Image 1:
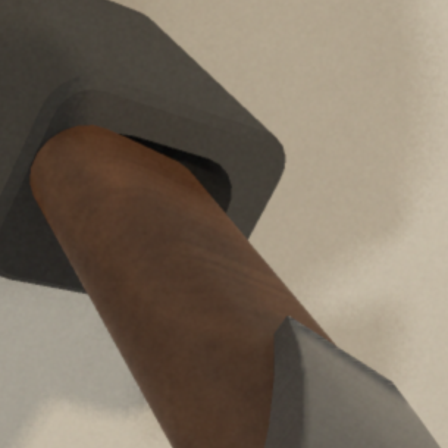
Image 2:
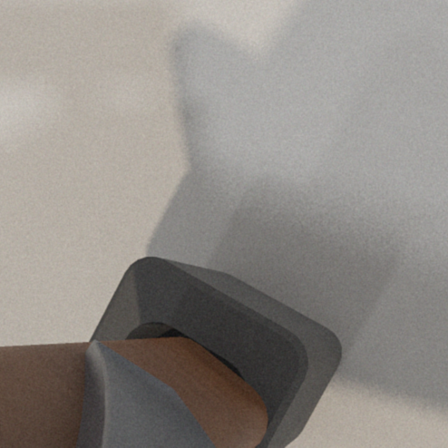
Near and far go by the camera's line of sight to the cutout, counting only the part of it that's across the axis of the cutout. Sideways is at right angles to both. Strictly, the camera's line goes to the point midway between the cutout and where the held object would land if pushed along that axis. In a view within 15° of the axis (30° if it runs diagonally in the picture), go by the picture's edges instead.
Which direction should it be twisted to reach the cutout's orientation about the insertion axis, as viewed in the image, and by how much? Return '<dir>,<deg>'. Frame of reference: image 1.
counterclockwise,8

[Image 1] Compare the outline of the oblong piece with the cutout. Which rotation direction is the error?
Clockwise

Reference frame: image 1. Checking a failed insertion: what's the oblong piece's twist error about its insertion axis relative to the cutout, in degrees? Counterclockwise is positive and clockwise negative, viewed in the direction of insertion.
-8°

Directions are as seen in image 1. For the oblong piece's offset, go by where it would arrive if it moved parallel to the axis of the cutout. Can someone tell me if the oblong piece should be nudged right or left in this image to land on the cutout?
It should be nudged right.

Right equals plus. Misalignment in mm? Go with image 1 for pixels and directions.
-3.6 mm

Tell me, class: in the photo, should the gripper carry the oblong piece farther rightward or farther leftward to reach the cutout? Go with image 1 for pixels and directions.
It should carry it farther rightward.

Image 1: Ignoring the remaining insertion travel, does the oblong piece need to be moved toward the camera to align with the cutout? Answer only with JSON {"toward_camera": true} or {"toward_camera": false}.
{"toward_camera": false}

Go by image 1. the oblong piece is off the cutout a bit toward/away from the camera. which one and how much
toward, 5.6 mm

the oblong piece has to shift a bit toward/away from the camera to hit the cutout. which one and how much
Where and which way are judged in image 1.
away, 5.6 mm
